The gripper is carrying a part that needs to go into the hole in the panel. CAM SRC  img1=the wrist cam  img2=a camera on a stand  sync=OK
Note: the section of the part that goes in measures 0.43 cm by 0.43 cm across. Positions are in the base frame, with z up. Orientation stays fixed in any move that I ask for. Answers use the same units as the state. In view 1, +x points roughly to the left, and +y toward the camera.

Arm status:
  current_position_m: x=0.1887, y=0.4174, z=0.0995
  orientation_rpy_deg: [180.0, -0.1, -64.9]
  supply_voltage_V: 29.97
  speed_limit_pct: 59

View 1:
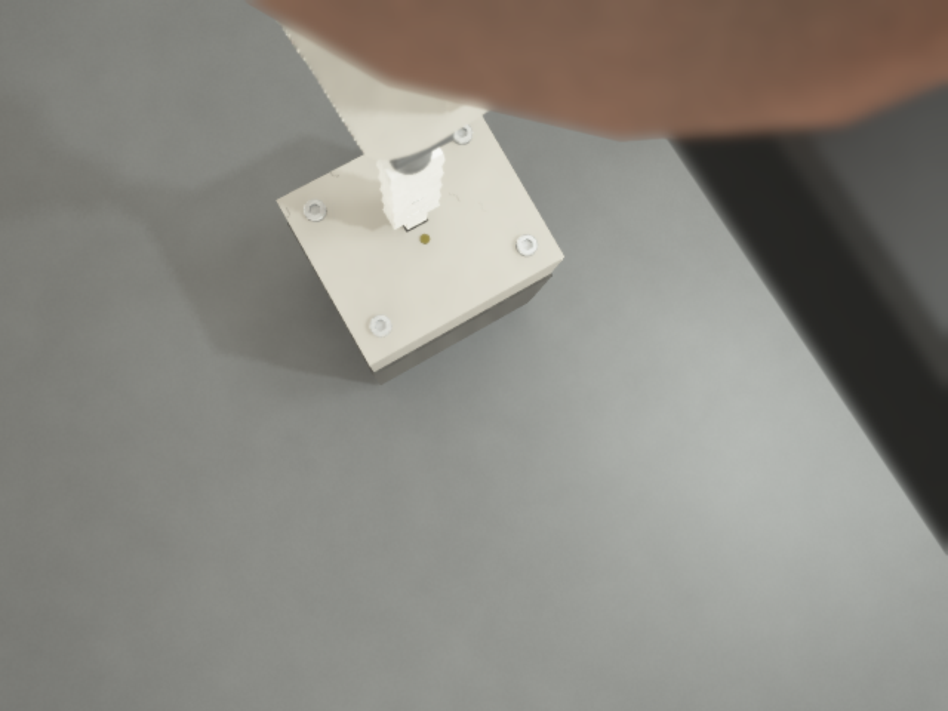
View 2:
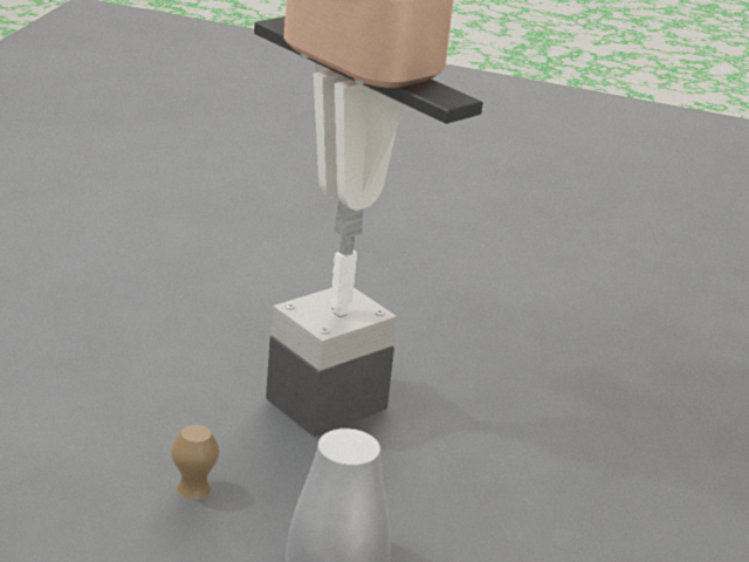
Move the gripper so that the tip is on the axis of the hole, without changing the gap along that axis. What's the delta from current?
x=0.0000, y=0.0000, z=0.0000

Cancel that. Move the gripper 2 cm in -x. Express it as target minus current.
x=-0.0200, y=0.0000, z=0.0000
